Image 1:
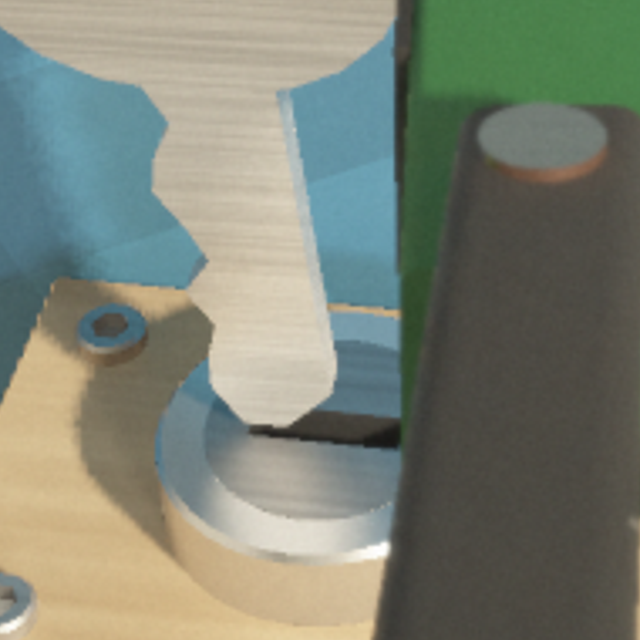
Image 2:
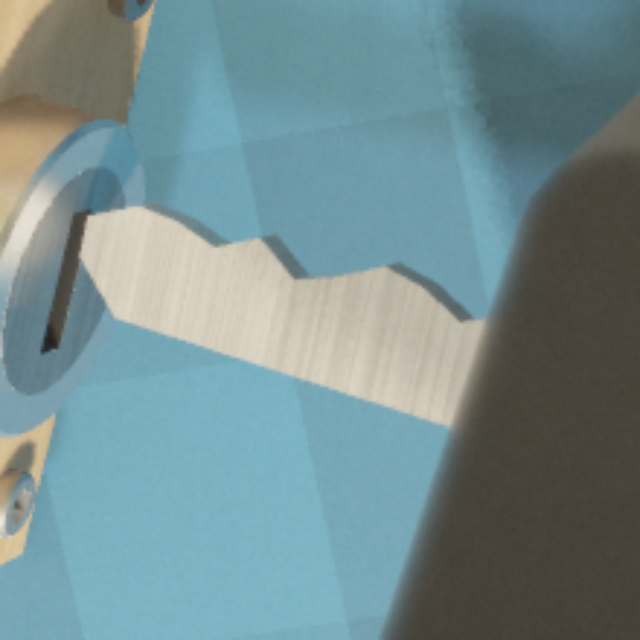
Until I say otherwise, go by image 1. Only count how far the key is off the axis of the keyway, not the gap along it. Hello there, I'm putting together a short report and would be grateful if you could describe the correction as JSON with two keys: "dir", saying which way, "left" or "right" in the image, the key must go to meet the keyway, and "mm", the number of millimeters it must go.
{"dir": "right", "mm": 3.2}
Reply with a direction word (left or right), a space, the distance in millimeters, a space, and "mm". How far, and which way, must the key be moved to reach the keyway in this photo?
right 3.2 mm
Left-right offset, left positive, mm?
3.2 mm
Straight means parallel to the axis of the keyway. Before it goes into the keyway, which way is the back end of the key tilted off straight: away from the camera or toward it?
The back end is tilted 5° toward the camera.
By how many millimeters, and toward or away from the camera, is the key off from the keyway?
0.8 mm away from the camera.
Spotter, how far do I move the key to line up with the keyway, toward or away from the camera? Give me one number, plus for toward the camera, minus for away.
+0.8 mm
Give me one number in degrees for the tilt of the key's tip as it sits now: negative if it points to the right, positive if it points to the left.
-3°
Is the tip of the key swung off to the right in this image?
Yes.
